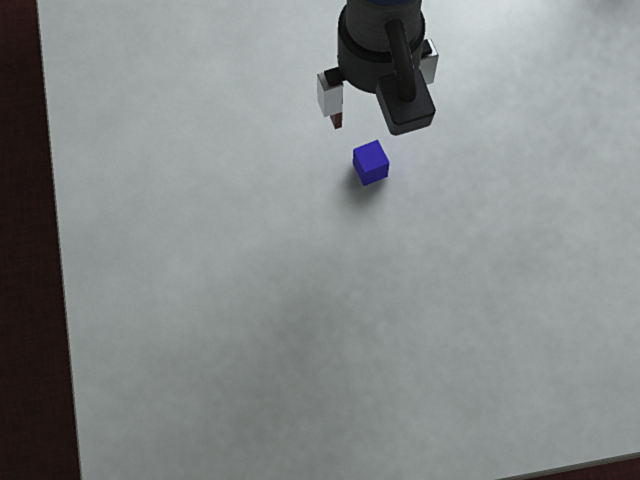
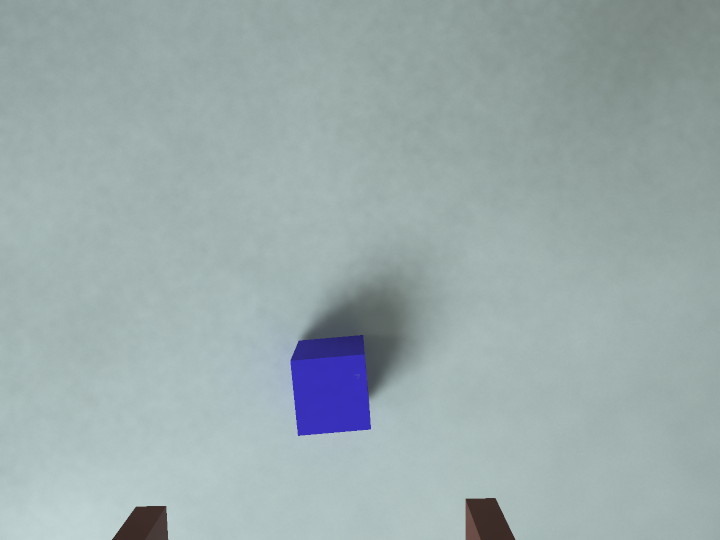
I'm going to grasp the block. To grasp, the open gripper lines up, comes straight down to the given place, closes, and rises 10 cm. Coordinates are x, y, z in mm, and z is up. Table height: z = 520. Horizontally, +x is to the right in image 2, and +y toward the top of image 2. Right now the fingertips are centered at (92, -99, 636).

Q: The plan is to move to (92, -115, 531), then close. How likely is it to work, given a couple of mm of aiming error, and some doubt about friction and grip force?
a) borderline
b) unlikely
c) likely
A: a

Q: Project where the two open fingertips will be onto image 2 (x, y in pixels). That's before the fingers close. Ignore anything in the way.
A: (250, 429) and (415, 426)
